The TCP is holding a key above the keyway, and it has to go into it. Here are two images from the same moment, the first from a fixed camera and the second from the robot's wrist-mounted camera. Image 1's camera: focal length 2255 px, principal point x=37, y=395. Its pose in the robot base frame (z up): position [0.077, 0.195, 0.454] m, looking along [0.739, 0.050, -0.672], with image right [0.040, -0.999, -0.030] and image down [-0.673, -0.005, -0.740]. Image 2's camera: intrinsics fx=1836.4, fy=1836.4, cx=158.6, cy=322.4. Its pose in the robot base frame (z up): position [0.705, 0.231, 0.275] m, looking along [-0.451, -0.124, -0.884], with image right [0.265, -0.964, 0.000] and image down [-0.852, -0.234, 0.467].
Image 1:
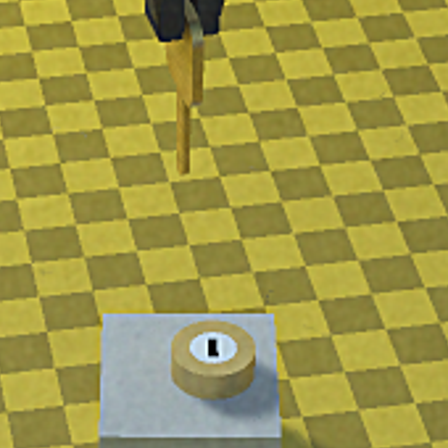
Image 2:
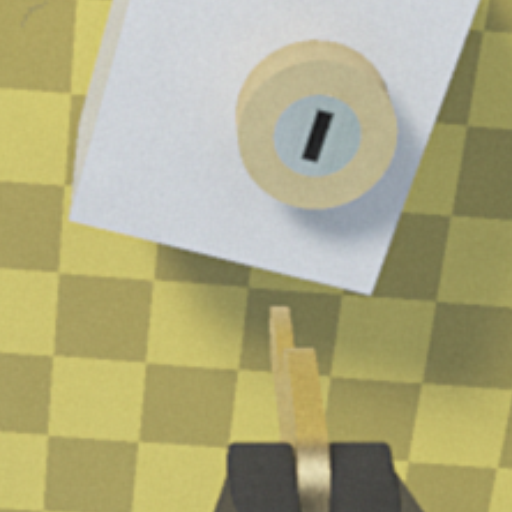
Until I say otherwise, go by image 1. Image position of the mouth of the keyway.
x=213, y=347
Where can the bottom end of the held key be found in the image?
x=182, y=172
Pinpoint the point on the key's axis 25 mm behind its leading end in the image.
x=183, y=100
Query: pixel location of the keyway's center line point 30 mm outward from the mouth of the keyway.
x=215, y=272
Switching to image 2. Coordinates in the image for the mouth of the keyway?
x=317, y=136
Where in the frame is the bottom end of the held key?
x=278, y=315
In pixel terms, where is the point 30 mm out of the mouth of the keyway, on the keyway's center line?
x=332, y=212
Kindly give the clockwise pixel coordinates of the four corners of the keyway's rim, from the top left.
x=317, y=108, x=334, y=113, x=317, y=163, x=300, y=158
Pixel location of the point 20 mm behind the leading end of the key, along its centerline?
x=288, y=392
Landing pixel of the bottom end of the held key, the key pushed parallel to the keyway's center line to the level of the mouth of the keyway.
x=254, y=123
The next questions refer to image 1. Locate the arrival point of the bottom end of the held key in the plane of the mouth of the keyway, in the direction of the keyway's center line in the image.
x=179, y=348
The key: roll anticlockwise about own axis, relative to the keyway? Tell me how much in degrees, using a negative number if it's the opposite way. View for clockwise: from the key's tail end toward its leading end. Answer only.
+15
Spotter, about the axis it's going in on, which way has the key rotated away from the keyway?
Counterclockwise
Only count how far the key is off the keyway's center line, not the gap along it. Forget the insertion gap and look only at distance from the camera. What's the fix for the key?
Move it away from the camera.
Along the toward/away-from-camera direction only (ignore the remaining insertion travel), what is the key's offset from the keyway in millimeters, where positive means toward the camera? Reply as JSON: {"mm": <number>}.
{"mm": 1}
